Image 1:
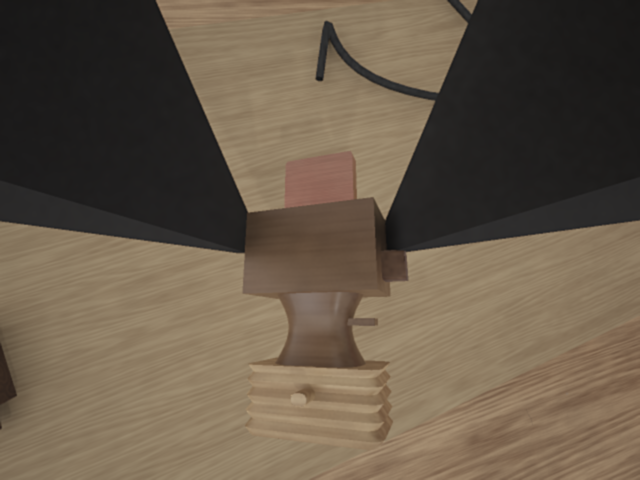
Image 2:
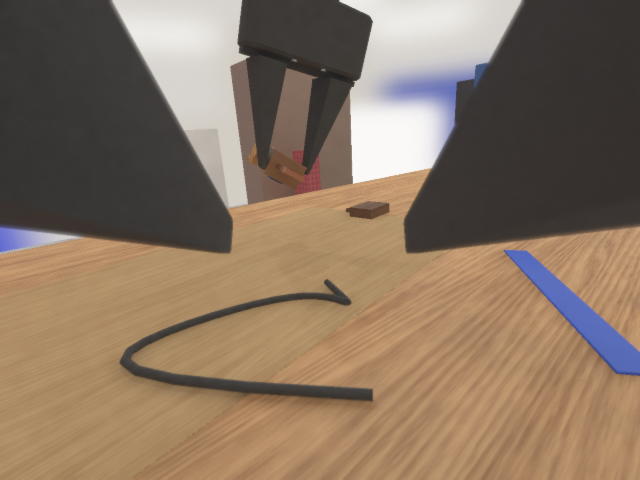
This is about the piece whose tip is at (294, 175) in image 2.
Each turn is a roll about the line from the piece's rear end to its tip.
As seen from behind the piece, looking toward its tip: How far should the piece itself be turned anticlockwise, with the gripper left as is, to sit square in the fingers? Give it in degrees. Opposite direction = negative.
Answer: -19
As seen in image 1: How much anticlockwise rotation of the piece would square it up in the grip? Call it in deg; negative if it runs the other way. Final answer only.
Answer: -19
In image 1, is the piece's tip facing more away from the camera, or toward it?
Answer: Away
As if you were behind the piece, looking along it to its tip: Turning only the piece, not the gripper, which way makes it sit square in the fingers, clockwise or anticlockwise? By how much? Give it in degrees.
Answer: Clockwise, 19 deg
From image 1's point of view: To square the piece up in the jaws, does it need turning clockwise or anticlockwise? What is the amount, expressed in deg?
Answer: Clockwise, 19 deg
